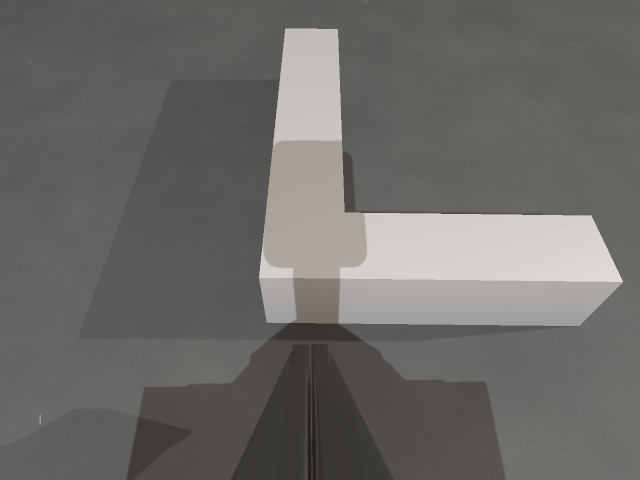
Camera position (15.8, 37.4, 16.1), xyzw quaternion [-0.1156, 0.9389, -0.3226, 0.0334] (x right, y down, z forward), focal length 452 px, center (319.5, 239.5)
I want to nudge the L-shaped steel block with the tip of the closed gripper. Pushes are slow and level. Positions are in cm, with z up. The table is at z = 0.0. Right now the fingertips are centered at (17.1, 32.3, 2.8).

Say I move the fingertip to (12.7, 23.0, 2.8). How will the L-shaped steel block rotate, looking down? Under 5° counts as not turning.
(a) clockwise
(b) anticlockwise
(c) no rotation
b

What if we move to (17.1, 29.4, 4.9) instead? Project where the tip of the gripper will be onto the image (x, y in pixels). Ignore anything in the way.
(334, 253)

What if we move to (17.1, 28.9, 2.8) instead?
(335, 280)

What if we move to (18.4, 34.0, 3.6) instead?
(249, 407)

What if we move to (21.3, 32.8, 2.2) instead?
(179, 362)

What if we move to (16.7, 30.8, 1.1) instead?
(333, 351)
